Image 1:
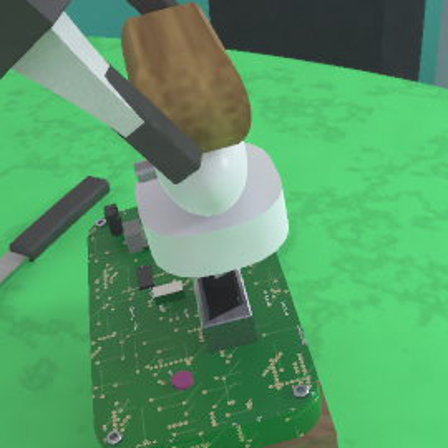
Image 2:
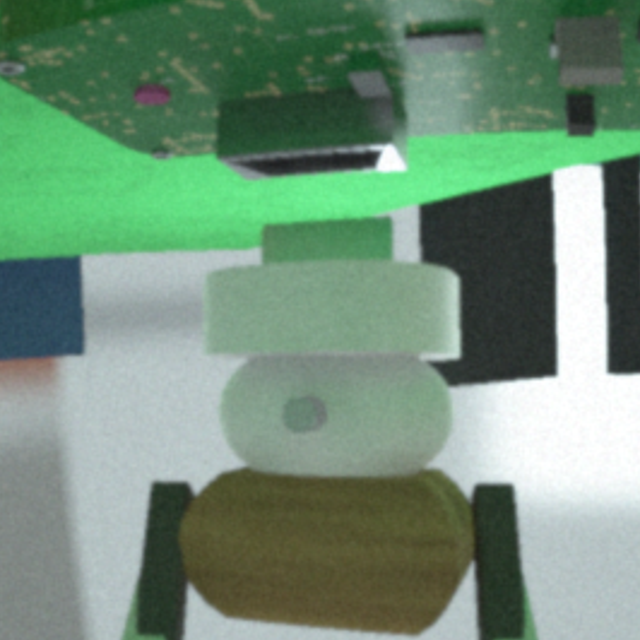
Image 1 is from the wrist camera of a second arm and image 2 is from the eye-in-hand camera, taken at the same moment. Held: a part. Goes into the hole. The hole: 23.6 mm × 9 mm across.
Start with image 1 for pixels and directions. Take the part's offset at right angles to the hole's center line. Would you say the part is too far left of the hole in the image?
No
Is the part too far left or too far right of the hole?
right
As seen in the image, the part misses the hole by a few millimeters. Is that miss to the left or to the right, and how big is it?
To the right, 3 mm
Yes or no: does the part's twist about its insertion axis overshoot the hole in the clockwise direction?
No
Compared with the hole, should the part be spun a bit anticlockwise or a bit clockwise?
clockwise
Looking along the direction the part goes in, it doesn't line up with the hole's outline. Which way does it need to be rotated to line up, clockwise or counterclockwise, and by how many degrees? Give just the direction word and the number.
clockwise 2
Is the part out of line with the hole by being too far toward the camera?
No
